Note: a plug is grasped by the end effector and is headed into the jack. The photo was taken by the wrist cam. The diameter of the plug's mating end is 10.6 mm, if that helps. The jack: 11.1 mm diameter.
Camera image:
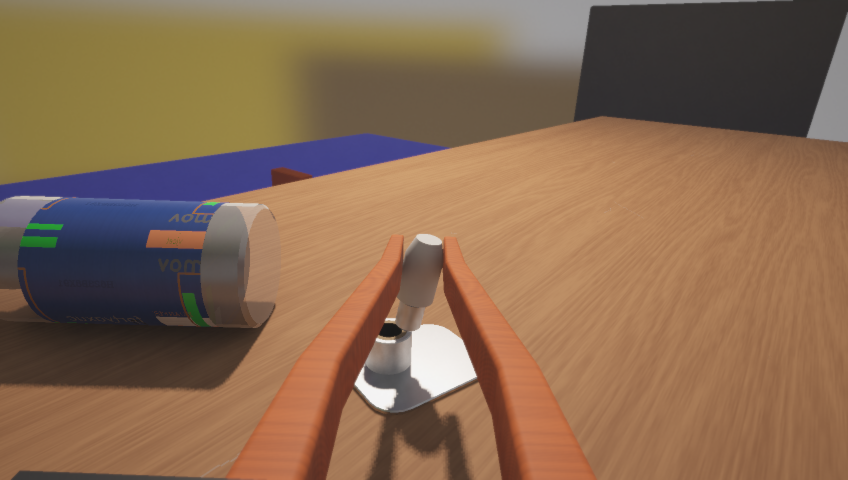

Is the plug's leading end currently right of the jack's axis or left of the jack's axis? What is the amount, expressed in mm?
Right, 7.4 mm

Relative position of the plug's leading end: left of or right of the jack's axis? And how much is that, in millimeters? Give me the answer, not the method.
Right, 7.4 mm

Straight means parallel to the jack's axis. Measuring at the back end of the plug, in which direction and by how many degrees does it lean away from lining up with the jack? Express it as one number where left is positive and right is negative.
-11°

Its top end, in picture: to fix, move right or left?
left

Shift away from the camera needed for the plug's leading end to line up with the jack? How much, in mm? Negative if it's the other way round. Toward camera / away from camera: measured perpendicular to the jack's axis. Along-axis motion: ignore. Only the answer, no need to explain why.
2.8

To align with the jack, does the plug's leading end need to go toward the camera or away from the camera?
Away

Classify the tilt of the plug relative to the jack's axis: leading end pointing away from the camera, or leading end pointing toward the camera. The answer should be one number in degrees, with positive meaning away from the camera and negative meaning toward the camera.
1

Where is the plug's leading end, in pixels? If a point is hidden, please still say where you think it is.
[406, 326]

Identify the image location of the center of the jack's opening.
[388, 330]

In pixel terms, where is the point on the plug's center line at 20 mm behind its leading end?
[417, 283]

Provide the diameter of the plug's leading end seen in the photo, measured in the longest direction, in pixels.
18 px

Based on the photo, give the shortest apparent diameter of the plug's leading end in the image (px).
10 px

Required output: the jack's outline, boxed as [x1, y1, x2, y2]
[375, 322, 402, 337]

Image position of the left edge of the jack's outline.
[375, 329]

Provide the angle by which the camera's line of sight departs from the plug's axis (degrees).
58°

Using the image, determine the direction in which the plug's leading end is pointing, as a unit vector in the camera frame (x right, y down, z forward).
[-0.22, 0.90, 0.37]

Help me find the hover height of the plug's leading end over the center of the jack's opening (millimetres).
3.5 mm

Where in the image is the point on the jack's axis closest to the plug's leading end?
[388, 322]

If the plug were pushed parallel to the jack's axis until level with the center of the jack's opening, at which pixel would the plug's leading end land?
[406, 333]

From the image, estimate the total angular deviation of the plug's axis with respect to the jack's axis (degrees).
11°
